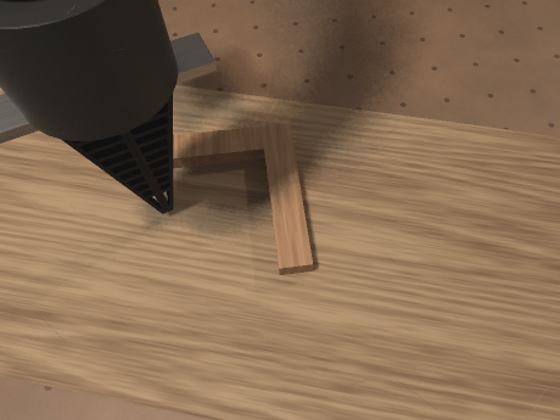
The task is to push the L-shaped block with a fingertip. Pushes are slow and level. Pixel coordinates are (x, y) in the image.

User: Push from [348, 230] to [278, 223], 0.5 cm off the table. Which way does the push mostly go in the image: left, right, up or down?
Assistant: left

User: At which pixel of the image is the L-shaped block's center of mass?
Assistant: [247, 173]

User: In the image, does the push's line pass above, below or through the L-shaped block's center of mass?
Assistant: Below it

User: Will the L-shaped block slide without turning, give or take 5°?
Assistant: No
